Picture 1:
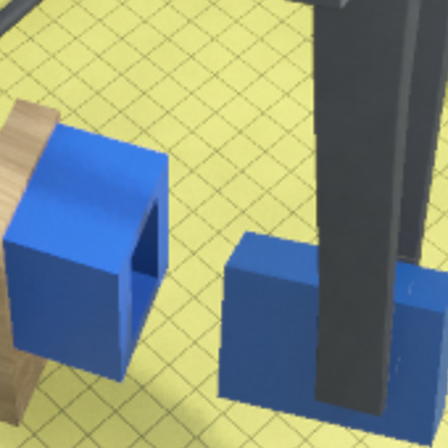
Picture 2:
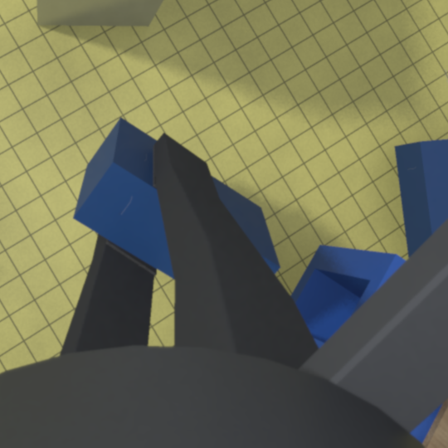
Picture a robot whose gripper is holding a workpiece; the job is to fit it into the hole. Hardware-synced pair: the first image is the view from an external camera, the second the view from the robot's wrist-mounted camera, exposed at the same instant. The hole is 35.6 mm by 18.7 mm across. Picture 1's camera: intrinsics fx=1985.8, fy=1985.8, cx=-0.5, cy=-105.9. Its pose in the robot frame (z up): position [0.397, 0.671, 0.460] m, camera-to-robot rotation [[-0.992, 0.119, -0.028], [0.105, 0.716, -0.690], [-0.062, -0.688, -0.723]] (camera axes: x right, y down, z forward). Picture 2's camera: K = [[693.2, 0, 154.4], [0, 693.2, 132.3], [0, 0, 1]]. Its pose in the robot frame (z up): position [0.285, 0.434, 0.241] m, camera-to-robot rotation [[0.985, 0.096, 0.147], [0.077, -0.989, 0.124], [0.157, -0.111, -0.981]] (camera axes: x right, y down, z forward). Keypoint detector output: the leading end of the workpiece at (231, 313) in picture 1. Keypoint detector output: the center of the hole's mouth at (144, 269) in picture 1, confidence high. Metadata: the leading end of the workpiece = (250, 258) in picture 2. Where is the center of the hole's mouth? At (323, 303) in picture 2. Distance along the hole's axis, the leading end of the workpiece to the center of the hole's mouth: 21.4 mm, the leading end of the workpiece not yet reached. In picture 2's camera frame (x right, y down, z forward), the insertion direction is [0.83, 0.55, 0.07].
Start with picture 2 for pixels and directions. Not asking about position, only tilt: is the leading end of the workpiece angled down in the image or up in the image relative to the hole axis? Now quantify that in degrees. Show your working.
Leading end at (250, 258)
50 mm back along its center line: (98, 164)
If it were straight, that would be at (99, 159)
The difference has a component of 3.8 px down in the image
At about 3.74 px/mm, that's 3.8 / 3.74 = 1.0 mm
Its back end leans asin(1.0 / 50) = 1° that way, so its leading end points up in the image
Answer: Up, 1°
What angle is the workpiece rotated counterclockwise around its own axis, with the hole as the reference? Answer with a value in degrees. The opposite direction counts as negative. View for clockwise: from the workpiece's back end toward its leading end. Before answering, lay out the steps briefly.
Across its leading end, its midline runs from (231, 281) to (270, 234)
Matched to the hole, that would run from (234, 287) to (265, 230)
So it's rolled about 26° clockwise
Answer: -26
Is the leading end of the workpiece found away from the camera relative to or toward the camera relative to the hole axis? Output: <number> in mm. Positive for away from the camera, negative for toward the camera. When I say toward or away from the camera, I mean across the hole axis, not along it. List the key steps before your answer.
Picture 2: leading end at (250, 258), hole at (323, 303)
Picture 1: leading end at (231, 313), hole at (144, 269)
Let g be the gap along the axis, d the offset away from picture 2's camera, and s the offset downward in picture 2
s ≈ 0.6 mm
In picture 2 it looks 22.5 mm out along the axis: 0.92 g + 0.39 d = 22.5
In picture 1 it looks 3.9 mm across the axis (down is positive): 0.6 d - 0.8 s = 3.9
Solving: g = 21.4 mm, d = 7.3 mm
Answer: 7.3
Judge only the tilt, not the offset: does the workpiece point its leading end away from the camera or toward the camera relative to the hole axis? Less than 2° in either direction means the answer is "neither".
Away
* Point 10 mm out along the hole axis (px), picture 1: (185, 281)
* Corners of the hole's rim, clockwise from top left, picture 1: (157, 194), (158, 278), (132, 341), (130, 259)
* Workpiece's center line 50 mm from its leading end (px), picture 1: (445, 360)
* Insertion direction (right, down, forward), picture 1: [-0.92, -0.23, 0.30]
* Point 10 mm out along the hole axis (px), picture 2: (293, 283)
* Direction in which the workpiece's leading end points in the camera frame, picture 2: [0.83, 0.53, 0.18]
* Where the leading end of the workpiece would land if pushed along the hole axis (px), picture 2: (313, 299)
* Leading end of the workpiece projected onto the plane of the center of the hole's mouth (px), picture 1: (144, 286)
